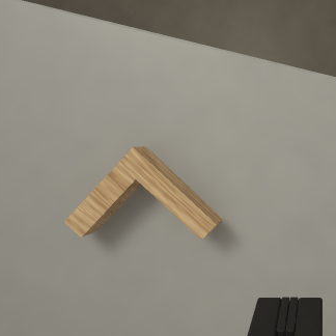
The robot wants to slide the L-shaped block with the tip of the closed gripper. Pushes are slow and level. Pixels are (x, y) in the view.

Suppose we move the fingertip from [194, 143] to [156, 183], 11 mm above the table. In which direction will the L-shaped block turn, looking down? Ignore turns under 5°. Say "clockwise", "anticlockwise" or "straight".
straight
